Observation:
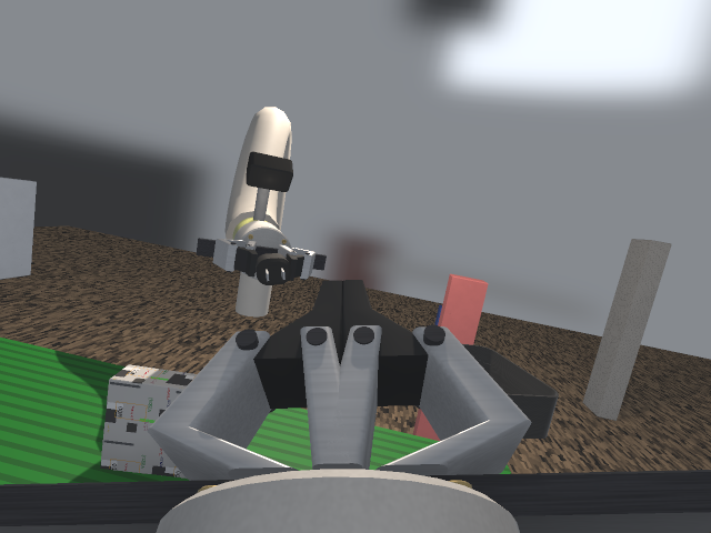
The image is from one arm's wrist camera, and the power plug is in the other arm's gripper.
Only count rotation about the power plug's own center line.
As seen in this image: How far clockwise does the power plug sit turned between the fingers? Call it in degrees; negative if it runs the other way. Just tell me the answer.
-12
